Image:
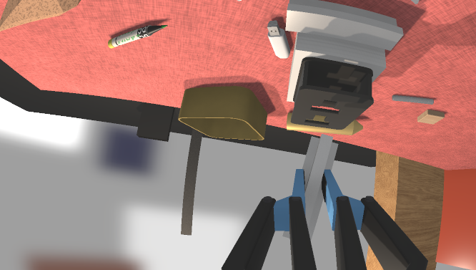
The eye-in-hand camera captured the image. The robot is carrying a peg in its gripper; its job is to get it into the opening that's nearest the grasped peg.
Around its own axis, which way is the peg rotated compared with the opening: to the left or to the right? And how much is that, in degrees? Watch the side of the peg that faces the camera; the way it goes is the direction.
6° left

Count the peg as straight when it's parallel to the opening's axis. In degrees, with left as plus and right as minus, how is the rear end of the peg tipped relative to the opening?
+11°

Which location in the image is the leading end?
(325, 138)

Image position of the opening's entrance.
(327, 106)

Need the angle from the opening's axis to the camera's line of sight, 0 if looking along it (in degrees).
68

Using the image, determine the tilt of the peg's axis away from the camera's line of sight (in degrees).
75

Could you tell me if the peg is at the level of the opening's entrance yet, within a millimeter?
no

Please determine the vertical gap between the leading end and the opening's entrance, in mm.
27.9

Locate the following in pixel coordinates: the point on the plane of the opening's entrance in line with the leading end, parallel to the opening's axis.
(328, 105)

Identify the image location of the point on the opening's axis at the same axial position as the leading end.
(325, 140)

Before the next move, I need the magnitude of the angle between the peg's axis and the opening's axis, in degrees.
11
